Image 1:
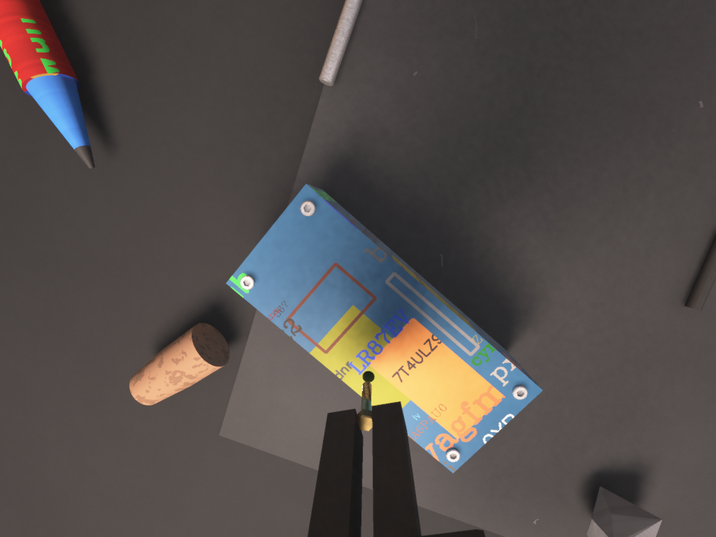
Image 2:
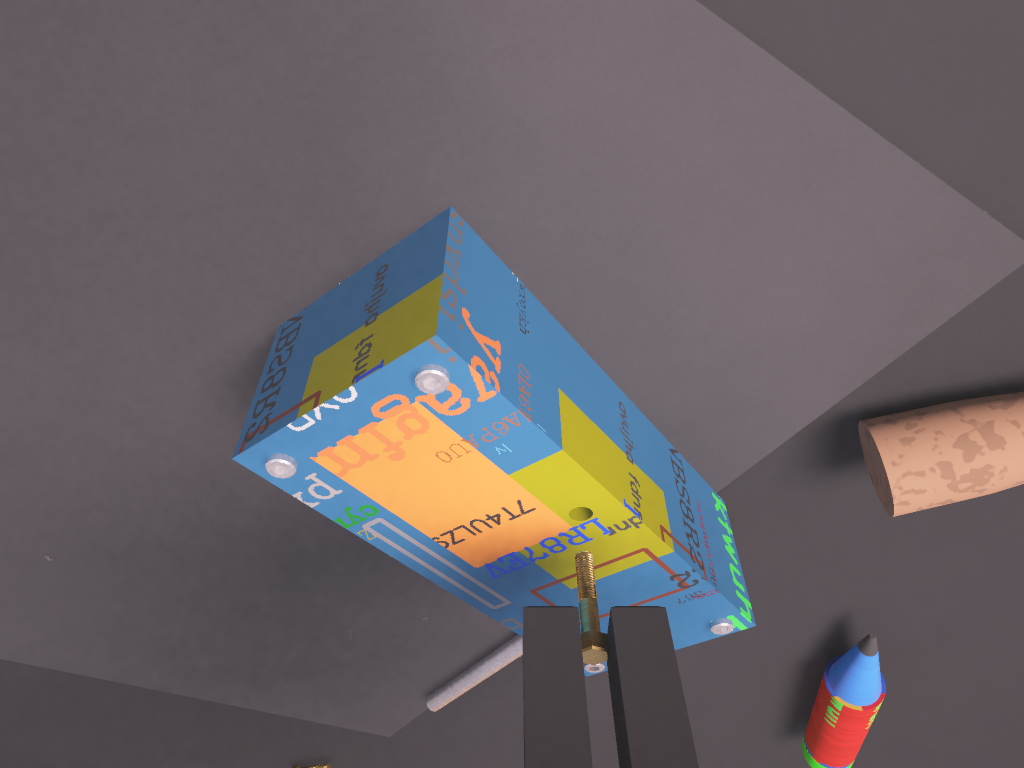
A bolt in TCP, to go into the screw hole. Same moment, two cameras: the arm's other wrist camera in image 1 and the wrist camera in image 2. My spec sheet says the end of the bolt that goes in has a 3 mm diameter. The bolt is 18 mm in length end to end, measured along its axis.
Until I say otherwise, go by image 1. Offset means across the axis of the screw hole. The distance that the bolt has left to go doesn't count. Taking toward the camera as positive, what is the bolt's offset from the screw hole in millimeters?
0.9 mm

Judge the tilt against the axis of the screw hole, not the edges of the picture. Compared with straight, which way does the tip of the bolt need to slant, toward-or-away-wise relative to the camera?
Away from the camera

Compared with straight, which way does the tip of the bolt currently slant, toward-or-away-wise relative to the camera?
Toward the camera

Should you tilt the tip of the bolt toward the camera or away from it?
away
